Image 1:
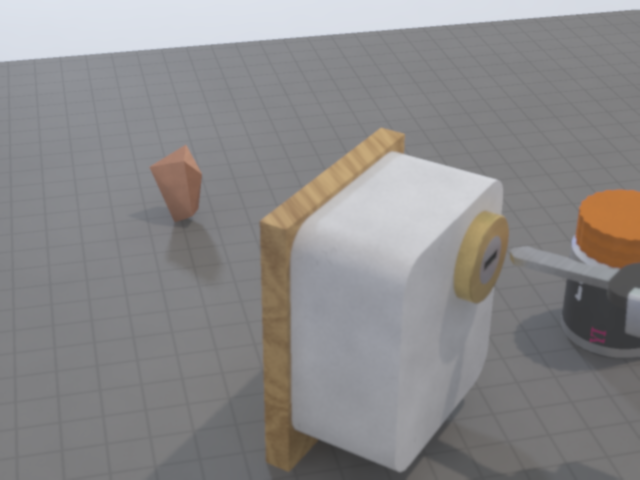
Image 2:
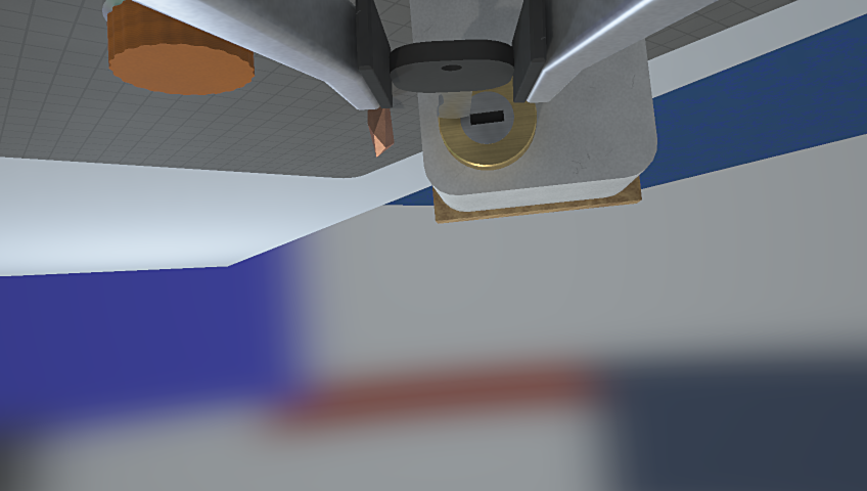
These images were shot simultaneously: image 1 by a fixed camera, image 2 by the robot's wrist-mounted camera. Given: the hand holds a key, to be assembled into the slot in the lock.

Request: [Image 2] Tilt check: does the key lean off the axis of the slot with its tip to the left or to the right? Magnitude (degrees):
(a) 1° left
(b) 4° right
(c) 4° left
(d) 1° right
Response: c
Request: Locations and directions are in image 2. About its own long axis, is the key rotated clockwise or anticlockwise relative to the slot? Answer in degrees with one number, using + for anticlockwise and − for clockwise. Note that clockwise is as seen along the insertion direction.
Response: -4
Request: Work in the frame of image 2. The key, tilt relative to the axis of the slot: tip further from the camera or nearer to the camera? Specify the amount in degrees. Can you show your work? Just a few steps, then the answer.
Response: If it were straight, the key would be seen about 17° from end-on
It's seen about 11° from end-on
Its tail end leans 17 - 11 = 6° nearer to the camera, so its tip points further from the camera
Final answer: 6° further
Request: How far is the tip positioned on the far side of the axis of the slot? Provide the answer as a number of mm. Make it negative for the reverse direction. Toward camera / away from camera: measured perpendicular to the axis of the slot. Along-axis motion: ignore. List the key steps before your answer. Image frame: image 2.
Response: Image 2: tip at (453, 113), slot at (487, 117)
Image 1: tip at (511, 253), slot at (490, 260)
Let g be the gap along the axis, d the offset away from image 2's camera, and s the offset to the right in image 2
s ≈ -8.8 mm
In image 2 it looks 2.4 mm out along the axis: 0.28 g + 0.96 d + 0.09 s = 2.4
In image 1 it looks 5.5 mm out along the axis: 0.95 g + 0.2 d - 0.23 s = 5.5
Solving: g = 3.2 mm, d = 2.4 mm
Final answer: +2.4
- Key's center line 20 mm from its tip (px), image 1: (573, 268)
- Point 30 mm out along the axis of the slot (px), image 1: (587, 289)
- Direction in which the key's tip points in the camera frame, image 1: [-0.81, -0.22, 0.54]
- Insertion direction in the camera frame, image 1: [-0.86, -0.27, 0.44]
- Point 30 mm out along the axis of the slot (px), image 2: (482, 80)
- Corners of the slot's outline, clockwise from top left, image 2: (469, 114), (503, 110), (504, 121), (470, 125)
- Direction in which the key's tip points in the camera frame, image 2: [0.04, -0.02, 1.00]
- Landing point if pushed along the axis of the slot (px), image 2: (454, 116)
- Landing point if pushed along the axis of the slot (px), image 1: (502, 250)
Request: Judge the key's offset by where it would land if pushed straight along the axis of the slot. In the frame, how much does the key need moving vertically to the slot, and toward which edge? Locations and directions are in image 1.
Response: 3.9 mm, toward the bottom edge
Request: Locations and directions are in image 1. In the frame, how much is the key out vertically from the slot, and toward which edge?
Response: 3.9 mm, toward the top edge
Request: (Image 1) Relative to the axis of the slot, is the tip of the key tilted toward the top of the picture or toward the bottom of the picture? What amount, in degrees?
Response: 2° down
